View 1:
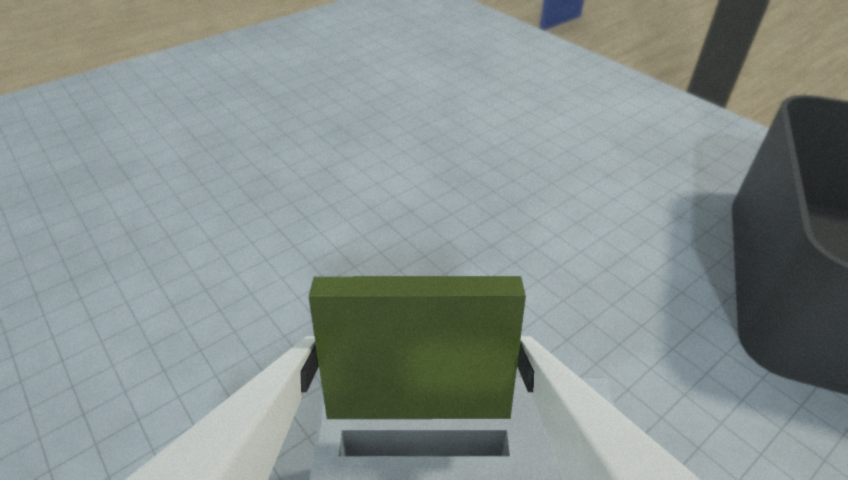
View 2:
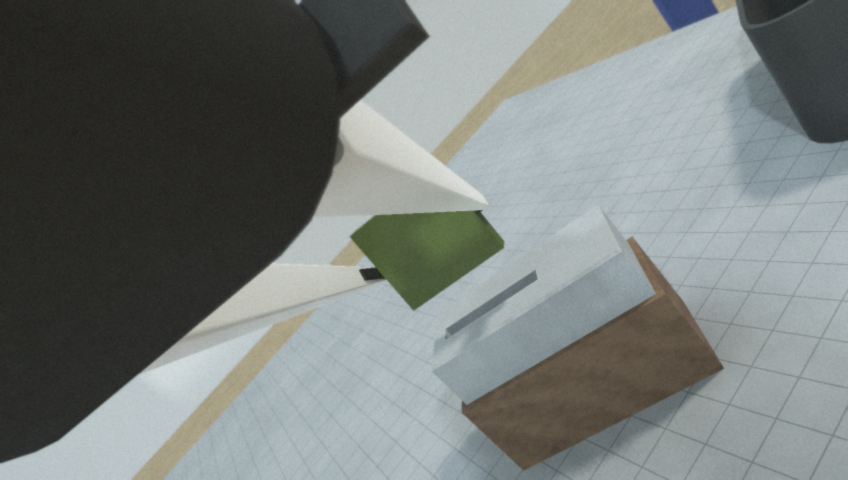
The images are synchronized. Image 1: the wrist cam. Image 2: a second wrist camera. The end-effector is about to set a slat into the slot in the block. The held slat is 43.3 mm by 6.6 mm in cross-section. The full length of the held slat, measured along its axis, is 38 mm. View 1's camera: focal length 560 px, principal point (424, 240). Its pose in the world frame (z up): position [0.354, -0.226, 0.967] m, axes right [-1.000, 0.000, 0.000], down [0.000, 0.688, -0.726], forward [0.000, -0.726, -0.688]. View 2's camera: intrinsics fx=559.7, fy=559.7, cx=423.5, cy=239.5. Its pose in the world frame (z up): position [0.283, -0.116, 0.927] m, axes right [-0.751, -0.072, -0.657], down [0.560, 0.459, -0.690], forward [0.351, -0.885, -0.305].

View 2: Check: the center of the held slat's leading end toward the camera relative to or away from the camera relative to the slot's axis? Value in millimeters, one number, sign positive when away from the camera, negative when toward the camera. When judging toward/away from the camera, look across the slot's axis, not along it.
0.7

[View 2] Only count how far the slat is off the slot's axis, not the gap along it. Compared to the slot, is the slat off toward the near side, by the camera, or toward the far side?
Toward the far side, 0.7 mm.

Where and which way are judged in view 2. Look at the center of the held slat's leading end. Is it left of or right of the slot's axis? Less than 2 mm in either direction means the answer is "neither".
neither

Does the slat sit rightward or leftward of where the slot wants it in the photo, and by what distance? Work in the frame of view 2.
Leftward, 1.2 mm

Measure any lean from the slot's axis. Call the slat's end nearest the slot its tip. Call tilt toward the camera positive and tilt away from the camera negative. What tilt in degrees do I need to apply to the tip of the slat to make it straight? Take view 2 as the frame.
-9°

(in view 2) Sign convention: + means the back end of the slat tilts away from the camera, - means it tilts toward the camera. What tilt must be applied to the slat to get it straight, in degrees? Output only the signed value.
-9
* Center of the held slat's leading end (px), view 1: (418, 408)
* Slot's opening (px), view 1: (424, 442)
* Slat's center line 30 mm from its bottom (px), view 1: (417, 313)
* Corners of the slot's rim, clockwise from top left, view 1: (341, 430), (507, 430), (510, 456), (338, 456)
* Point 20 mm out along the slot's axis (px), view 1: (424, 402)
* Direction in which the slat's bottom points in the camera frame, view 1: [0.00, 0.83, 0.55]
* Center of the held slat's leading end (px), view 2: (458, 277)
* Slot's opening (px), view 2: (489, 305)
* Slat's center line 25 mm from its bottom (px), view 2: (415, 226)
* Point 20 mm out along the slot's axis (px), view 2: (455, 270)
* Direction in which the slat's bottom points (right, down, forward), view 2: [0.64, 0.76, 0.15]
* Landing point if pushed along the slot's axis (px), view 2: (486, 306)
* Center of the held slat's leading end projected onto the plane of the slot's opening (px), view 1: (419, 442)

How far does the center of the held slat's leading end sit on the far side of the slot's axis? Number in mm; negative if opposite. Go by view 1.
0.2
